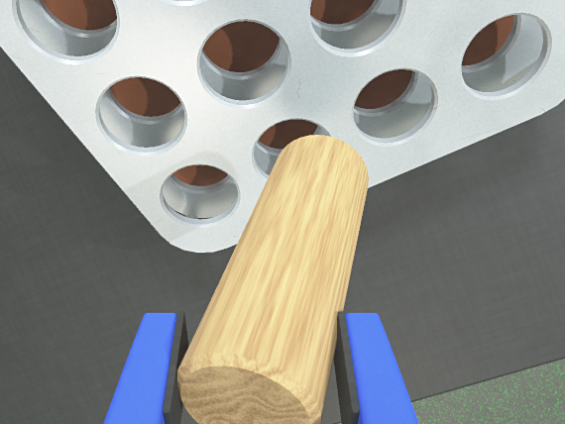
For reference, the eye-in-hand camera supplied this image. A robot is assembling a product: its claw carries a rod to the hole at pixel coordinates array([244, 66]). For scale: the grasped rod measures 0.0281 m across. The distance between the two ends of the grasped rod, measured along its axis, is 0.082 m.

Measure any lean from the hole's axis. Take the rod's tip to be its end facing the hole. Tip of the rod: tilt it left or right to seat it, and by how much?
Left by 18.9°

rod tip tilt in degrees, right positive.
18.9

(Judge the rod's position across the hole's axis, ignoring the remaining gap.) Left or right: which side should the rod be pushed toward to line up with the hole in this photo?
left

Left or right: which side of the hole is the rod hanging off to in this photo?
right

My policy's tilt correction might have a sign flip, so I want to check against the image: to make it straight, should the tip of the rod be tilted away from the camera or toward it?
The tip should be tilted toward the camera.

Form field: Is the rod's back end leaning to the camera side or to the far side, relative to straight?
The back end leans 6.6° to the camera side.

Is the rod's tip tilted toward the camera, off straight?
No.

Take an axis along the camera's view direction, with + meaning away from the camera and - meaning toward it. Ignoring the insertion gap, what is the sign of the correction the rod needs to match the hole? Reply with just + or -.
-
